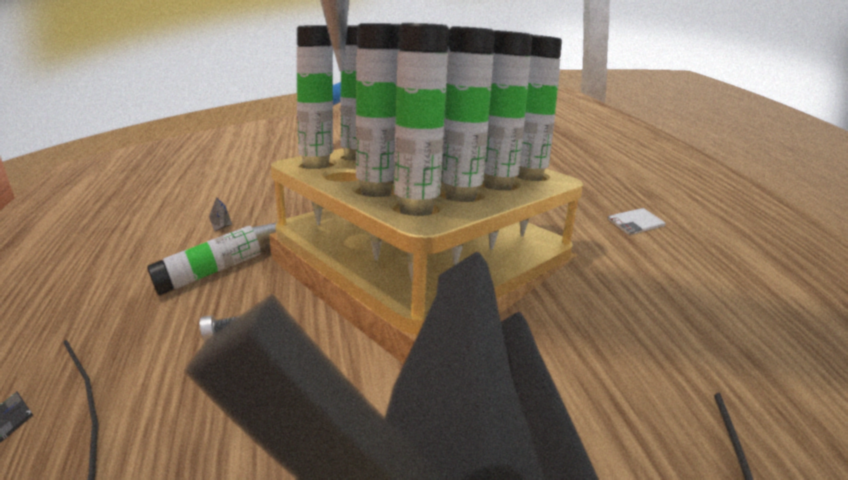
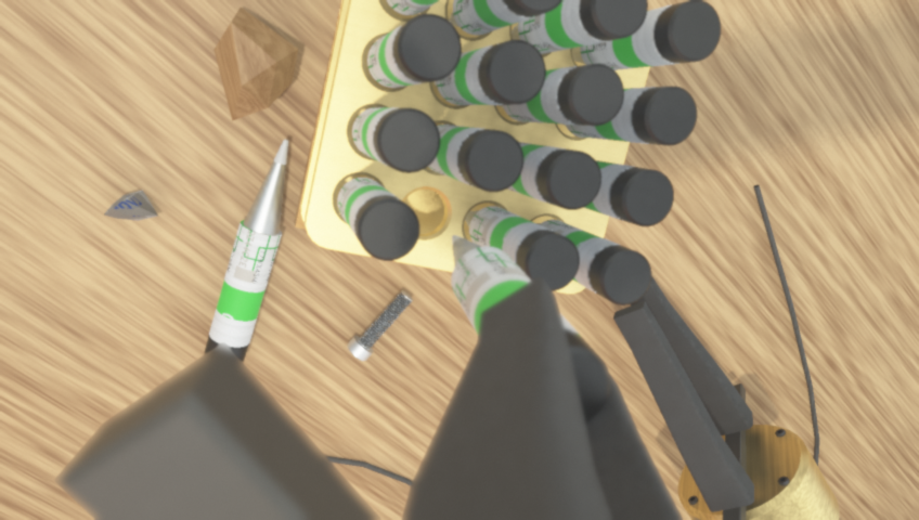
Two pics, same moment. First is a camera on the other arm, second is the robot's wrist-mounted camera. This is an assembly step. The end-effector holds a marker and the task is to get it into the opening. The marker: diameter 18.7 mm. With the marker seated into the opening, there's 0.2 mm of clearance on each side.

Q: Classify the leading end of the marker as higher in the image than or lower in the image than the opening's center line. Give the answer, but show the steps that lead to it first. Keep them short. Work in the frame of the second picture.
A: Leading end at x=454, y=237, opening at x=425, y=213
Gap along the axis ≈ 50.8 mm
Pushed straight in, it lands at x=423, y=215
Its miss has a component of 1.7 px toward the bottom of the picture
Scale that way ≈ 2.46 px/mm
Offset = 1.7 / 2.46 = 0.7 mm
So: lower
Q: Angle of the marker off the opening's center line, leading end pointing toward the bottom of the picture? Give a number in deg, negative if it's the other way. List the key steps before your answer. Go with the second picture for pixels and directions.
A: Leading end at x=454, y=237
50 mm back along its center line: x=491, y=288
If it were straight, that would be at x=500, y=270
The difference has a component of 18.3 px toward the bottom of the picture
At about 3.62 px/mm, that's 18.3 / 3.62 = 5.1 mm
Its tail end leans asin(5.1 / 50) = 6° that way, so its leading end points toward the top of the picture
So: -6
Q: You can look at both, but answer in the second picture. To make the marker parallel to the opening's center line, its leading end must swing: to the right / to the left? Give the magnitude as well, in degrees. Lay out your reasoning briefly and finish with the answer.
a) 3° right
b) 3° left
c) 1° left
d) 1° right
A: Leading end at x=454, y=237
50 mm back along its center line: x=491, y=288
If it were straight, that would be at x=500, y=270
The difference has a component of 8.0 px to the left
At about 3.57 px/mm, that's 8.0 / 3.57 = 2.2 mm
Its tail end leans asin(2.2 / 50) = 3° that way, so its leading end points to the right
So: b
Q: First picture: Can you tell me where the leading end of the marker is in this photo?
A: x=341, y=71
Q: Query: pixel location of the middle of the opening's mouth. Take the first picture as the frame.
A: x=343, y=174
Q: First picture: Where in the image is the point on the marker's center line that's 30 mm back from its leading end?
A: x=335, y=7
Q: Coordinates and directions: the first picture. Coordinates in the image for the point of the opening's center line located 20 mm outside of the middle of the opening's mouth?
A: x=343, y=135
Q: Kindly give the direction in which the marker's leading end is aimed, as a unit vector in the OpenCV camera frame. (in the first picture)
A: [0.05, 0.88, 0.47]
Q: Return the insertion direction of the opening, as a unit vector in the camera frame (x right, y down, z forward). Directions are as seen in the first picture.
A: [-0.04, 0.91, 0.42]
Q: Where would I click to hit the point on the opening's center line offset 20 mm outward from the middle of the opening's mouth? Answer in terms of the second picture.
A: x=436, y=221
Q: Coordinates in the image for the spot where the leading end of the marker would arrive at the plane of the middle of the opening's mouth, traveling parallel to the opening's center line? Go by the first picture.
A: x=341, y=174
